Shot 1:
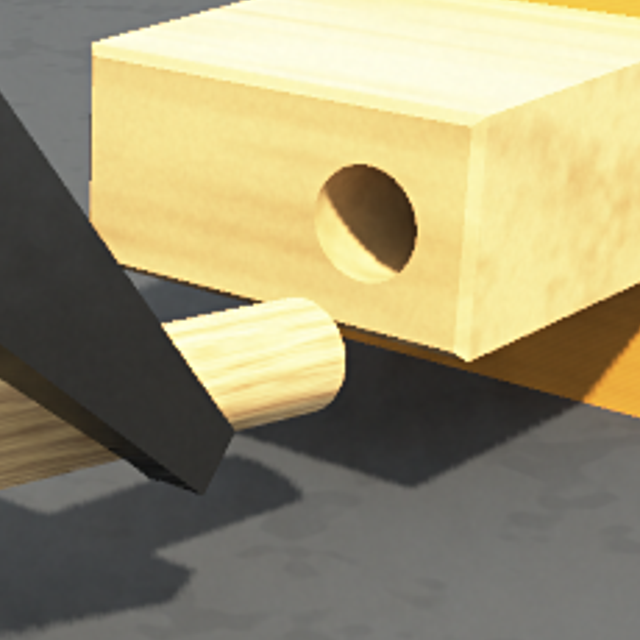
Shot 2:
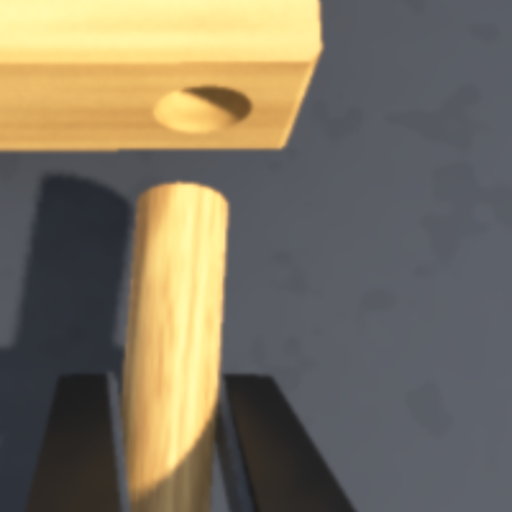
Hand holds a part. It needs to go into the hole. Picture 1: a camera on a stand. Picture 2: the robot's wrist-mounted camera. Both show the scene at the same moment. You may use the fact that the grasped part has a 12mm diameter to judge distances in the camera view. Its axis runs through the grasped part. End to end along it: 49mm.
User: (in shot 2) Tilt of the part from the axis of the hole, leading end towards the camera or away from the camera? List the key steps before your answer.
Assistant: If it were straight, the part would be seen about 67° from end-on
It's seen about 61° from end-on
Its back end leans 67 - 61 = 6° towards the camera, so its leading end points away from the camera
Answer: away
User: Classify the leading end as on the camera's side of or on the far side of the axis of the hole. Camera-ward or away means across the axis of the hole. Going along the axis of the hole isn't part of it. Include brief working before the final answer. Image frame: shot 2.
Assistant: Shot 2: leading end at (181, 206), hole at (203, 109)
Shot 1: leading end at (299, 355), hole at (364, 223)
Let g be the gap along the axis, d the offset away from shot 2's camera, and s the offset to the right in shot 2
s ≈ -3.2 mm
In shot 2 it looks 12.5 mm out along the axis: 0.89 g + 0.46 d = 12.5
In shot 1 it looks 10.2 mm across the axis (down is positive): 0.93 d + 0.37 s = 10.2
Solving: g = 7.7 mm, d = 12.2 mm
Answer: far side
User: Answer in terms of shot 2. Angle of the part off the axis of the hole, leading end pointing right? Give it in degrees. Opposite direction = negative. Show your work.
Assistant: Leading end at (181, 206)
30 mm back along its center line: (167, 415)
If it were straight, that would be at (188, 422)
The difference has a component of 20.3 px left
At about 7.87 px/mm, that's 20.3 / 7.87 = 2.6 mm
Its back end leans asin(2.6 / 30) = 5° that way, so its leading end points right
Answer: 5
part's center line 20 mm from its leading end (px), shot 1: (161, 386)
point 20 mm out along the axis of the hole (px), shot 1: (243, 270)
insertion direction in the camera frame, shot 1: [0.75, -0.30, 0.59]
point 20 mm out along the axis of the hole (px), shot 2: (208, 256)
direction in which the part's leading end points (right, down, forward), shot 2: [0.10, -0.93, 0.35]
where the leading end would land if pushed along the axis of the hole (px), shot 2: (180, 153)
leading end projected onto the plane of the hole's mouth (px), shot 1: (344, 335)
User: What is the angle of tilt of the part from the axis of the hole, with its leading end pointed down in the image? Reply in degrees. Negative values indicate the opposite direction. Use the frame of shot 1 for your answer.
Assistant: 7
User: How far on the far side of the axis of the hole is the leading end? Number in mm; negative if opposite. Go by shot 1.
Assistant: 7.9
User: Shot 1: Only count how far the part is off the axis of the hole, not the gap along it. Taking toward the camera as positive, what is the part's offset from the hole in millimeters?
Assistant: -7.9 mm
